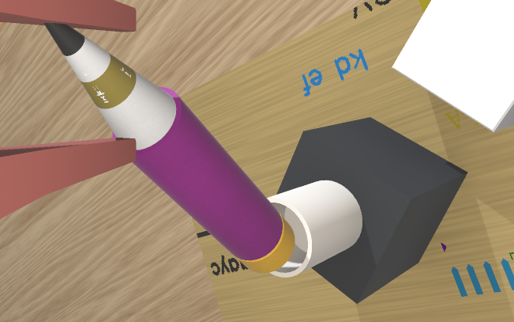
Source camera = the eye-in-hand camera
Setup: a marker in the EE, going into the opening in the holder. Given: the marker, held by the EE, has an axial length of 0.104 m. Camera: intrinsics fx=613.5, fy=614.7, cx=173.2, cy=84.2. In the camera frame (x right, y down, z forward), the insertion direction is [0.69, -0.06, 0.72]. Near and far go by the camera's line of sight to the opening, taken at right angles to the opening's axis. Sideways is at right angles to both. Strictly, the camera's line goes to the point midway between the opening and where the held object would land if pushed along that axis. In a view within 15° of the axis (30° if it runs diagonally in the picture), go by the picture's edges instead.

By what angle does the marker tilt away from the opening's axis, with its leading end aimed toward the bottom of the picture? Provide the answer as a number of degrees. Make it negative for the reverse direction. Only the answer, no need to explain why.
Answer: 30
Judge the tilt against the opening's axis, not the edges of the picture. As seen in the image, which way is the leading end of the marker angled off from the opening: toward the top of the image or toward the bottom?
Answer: bottom
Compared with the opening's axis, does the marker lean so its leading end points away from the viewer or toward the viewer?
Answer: Away
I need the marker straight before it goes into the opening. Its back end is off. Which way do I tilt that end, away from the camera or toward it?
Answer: Away from the camera.
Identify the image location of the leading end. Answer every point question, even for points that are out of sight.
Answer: [267, 245]
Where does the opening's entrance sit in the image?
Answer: [277, 237]
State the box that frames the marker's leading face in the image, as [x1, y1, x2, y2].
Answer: [243, 220, 292, 271]
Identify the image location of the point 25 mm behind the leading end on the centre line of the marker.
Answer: [230, 207]
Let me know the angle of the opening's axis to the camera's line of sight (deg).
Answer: 38
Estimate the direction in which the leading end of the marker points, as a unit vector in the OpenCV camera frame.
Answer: [0.49, 0.57, 0.66]
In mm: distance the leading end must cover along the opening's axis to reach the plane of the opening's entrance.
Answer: 6.1 mm
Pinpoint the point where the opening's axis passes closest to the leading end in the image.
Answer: [265, 242]
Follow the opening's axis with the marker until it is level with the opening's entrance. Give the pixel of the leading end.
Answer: [279, 240]
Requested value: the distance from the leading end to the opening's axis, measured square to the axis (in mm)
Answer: 1.0
